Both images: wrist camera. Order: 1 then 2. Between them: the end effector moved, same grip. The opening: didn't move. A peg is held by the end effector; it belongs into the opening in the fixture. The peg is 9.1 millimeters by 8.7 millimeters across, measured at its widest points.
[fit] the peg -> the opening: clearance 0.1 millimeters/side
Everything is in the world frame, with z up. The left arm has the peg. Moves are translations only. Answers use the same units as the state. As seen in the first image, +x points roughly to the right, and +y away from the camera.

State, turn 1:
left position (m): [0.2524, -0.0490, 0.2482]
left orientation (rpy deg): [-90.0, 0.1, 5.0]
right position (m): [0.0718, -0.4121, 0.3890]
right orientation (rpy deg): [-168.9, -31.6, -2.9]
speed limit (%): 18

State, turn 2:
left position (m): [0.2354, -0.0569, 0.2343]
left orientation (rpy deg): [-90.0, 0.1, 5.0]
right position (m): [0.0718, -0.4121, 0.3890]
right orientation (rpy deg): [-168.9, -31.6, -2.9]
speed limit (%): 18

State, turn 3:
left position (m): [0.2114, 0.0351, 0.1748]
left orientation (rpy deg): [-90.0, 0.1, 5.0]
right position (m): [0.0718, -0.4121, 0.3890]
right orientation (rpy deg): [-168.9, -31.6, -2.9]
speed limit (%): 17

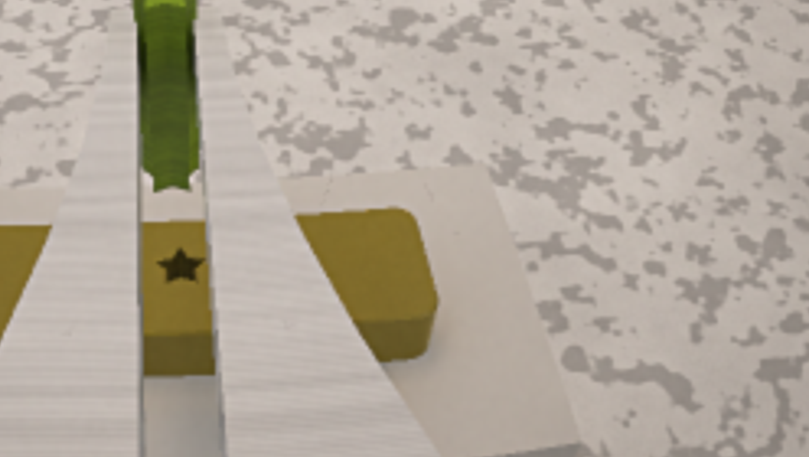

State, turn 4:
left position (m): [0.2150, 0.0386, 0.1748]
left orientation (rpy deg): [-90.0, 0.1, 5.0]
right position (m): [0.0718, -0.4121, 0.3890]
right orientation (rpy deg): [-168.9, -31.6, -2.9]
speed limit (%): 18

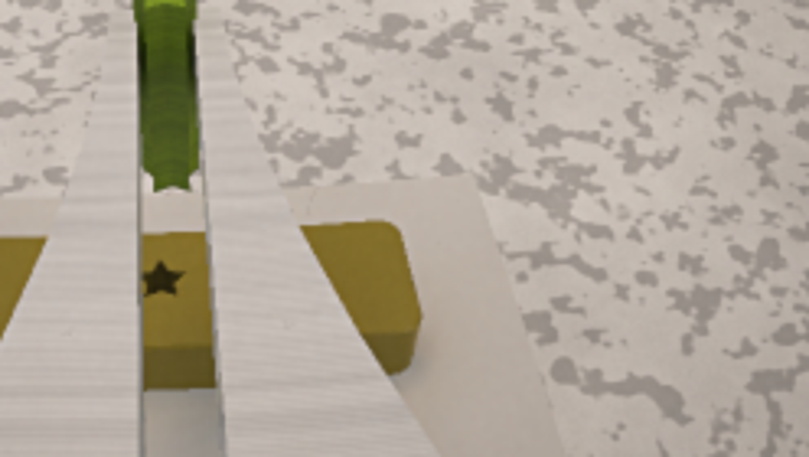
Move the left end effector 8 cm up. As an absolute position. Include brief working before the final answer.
Now at [0.2150, 0.0386, 0.1748]
Move by [0.0000, 0.0000, 0.0800]
x: 0.2150 + 0.0000 = 0.2150
y: 0.0386 + 0.0000 = 0.0386
z: 0.1748 + 0.0800 = 0.2548
Final answer: [0.2150, 0.0386, 0.2548]

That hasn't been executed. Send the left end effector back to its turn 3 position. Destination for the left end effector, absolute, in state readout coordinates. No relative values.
[0.2114, 0.0351, 0.1748]
